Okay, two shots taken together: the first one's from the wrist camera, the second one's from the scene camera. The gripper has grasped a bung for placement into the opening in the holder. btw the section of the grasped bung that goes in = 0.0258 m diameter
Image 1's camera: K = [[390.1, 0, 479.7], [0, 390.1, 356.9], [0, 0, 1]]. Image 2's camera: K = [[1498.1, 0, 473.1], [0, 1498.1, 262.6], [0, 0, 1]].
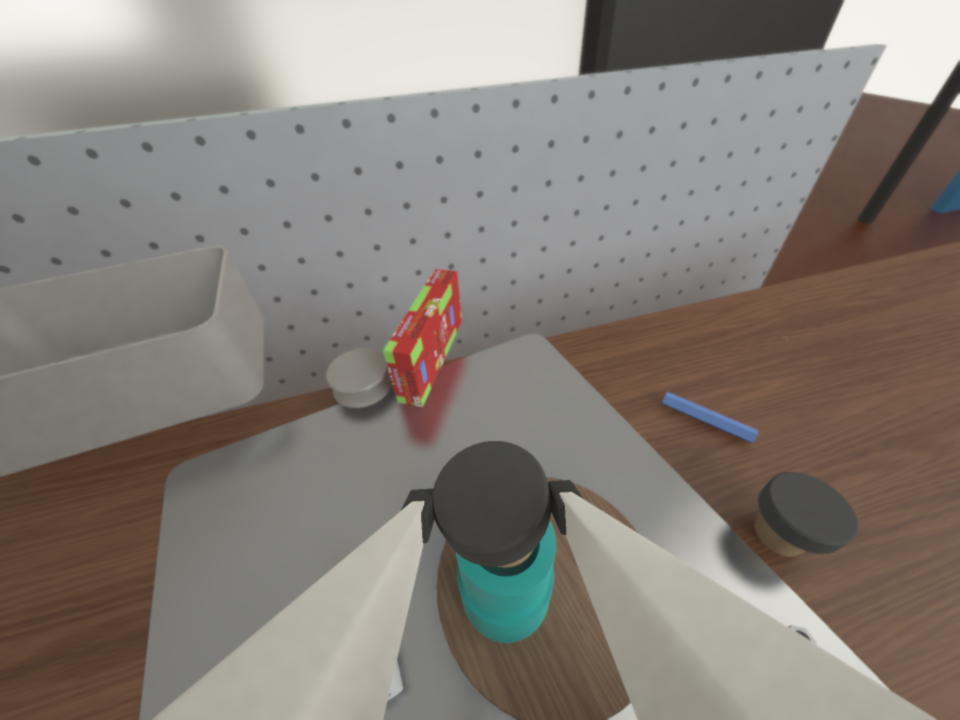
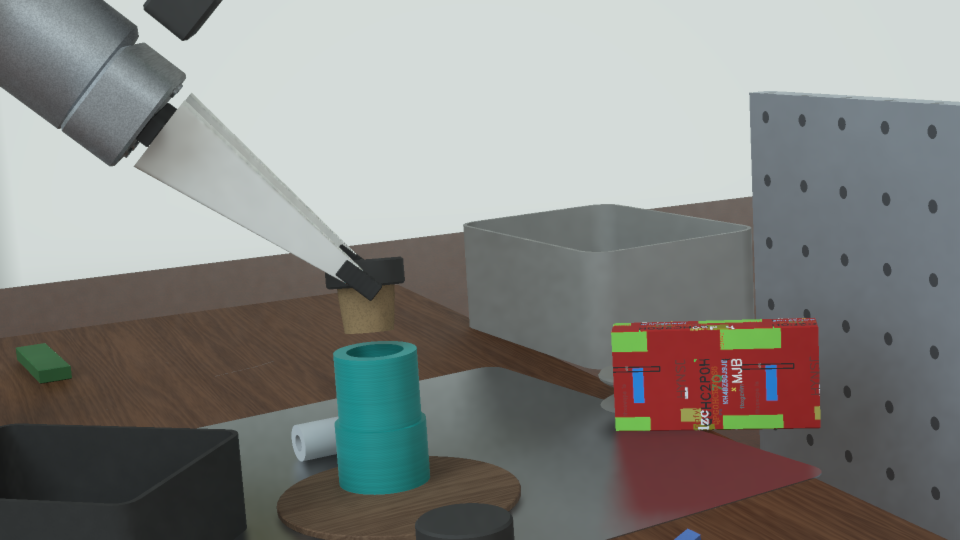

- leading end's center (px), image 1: (505, 533)
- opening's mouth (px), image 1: (504, 538)
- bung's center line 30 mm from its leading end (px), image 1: (489, 494)
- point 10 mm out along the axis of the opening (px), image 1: (504, 527)
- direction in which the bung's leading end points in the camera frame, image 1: [0.21, 0.71, 0.67]
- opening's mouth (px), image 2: (374, 350)
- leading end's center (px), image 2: (369, 331)
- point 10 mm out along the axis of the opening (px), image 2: (373, 329)
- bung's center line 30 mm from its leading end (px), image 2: (364, 265)
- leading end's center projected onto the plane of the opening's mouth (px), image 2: (370, 351)
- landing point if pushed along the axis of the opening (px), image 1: (505, 543)

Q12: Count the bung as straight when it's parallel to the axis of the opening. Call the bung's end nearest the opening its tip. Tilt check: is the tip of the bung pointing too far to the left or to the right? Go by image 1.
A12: right

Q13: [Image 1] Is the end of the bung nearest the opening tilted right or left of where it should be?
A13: right

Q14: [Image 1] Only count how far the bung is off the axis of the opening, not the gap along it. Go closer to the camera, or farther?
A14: Farther.

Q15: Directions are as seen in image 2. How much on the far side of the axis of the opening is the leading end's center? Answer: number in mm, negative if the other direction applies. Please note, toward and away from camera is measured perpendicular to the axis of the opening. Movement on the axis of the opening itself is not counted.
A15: -0.2

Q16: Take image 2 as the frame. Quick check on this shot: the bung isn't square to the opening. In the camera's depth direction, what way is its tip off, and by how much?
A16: Toward the camera, 9°
